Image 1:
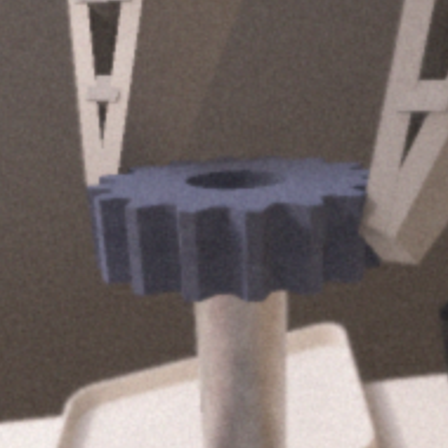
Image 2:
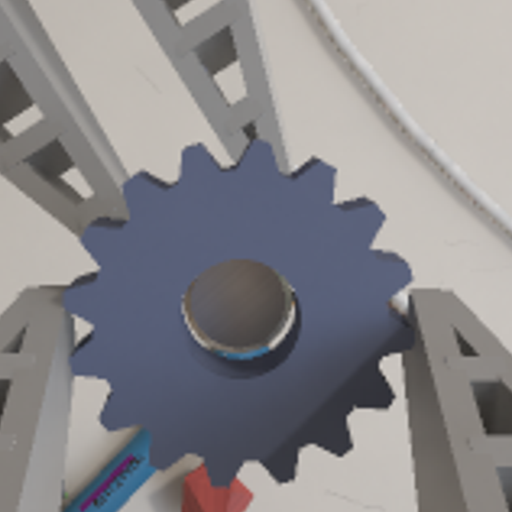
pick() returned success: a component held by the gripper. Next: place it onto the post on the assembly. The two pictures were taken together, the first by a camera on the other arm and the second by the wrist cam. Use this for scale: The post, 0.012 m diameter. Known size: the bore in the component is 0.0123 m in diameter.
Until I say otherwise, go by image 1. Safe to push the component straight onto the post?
Yes. It's lined up and straight, so push it straight on.
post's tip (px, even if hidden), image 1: (239, 268)
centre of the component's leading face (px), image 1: (238, 258)
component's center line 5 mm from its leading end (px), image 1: (237, 217)
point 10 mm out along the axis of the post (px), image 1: (237, 185)
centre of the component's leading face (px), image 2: (239, 303)
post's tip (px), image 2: (238, 301)
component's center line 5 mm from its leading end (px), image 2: (239, 311)
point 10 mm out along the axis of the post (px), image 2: (239, 318)
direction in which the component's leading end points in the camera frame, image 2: [-0.03, -0.19, 0.98]
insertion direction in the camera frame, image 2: [-0.03, -0.19, 0.98]
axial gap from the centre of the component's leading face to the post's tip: 1 mm
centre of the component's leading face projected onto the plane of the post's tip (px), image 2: (239, 301)
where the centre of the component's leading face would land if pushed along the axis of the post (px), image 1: (239, 268)
